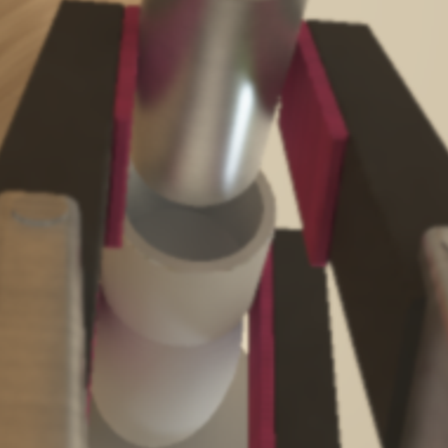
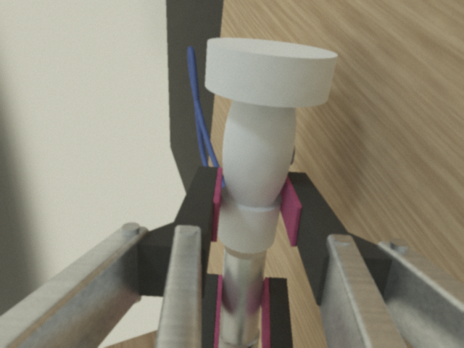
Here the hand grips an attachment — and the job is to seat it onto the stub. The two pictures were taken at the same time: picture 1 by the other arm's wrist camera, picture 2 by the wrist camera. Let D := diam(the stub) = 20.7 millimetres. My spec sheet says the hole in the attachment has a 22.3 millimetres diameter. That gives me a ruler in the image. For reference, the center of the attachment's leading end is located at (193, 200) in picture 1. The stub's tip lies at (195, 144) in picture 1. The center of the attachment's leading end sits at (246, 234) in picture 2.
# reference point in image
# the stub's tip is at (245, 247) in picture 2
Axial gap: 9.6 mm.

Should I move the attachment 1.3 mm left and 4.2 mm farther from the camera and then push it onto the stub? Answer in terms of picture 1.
Not yet. Swing the attachment's back end 8.2° farther from the camera, pivoting on its leading end. Then make that move, and guide it straight on.
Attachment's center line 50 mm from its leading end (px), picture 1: (160, 355)
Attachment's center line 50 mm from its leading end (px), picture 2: (260, 133)
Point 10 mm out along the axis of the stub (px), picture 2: (247, 229)
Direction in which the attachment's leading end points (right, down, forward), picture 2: [-0.09, 0.89, 0.45]
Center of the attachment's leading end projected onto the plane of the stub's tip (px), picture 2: (244, 252)
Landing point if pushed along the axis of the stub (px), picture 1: (199, 170)

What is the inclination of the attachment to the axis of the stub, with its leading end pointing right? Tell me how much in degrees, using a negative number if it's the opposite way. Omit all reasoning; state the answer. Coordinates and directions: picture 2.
-2.3

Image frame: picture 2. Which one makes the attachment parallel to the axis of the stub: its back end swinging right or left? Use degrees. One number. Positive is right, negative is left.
-2.3
